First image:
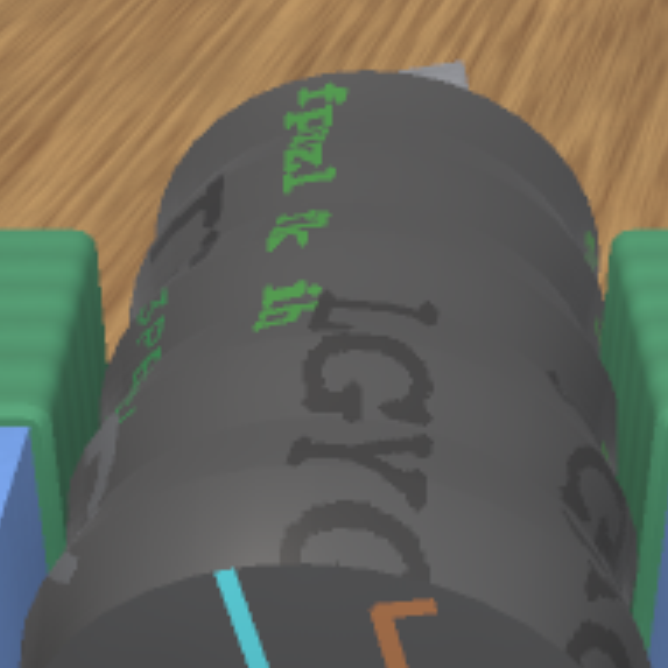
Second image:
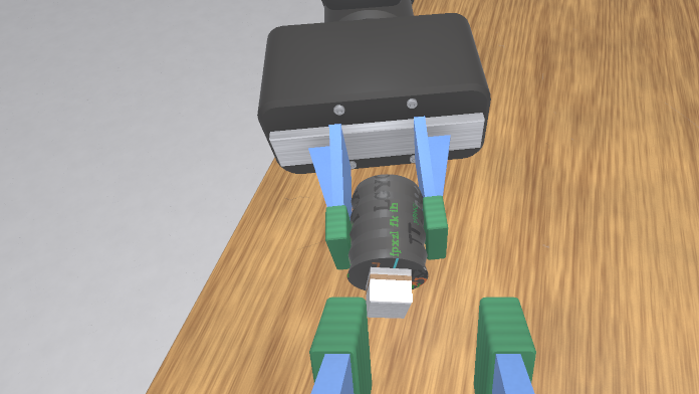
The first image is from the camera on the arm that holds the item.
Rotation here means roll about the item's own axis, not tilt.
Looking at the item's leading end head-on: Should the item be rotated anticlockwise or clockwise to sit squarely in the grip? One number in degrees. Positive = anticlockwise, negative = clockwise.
13
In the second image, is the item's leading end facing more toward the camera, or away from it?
toward
